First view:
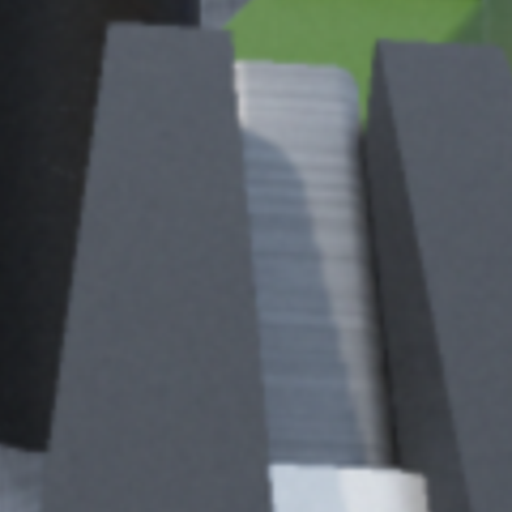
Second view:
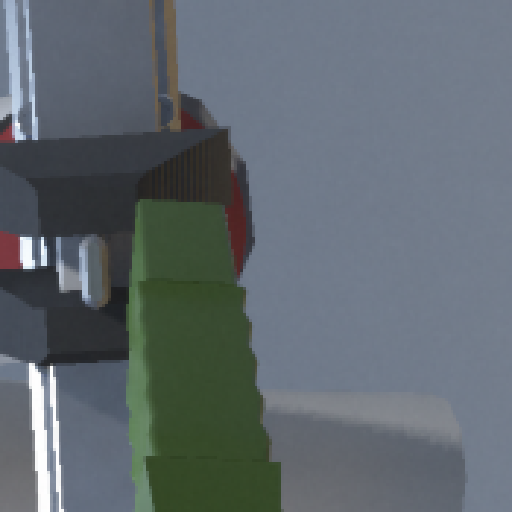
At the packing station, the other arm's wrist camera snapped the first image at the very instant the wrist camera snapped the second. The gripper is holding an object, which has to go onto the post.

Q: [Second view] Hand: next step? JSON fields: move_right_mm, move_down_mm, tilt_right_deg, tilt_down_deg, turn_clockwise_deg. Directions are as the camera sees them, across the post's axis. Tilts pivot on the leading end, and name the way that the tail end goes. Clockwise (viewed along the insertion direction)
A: {"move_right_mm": -7.7, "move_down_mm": 1.0, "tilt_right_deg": -2, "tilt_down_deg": -22, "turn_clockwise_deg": -8}
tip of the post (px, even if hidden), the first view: [287, 83]
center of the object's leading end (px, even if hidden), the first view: [261, 189]
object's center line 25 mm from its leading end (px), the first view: [414, 13]
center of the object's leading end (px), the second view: [175, 263]
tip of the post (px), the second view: [94, 272]
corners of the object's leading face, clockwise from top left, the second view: [136, 197], [225, 202], [212, 326], [126, 321]
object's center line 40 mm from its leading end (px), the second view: [198, 462]
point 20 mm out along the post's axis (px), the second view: [91, 281]
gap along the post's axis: 4 mm
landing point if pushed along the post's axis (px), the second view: [174, 261]
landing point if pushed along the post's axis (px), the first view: [263, 223]
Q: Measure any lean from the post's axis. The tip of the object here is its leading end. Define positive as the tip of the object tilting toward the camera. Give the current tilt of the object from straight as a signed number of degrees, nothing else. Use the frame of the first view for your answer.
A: 4
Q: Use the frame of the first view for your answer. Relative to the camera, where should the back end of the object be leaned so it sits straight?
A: Toward the camera
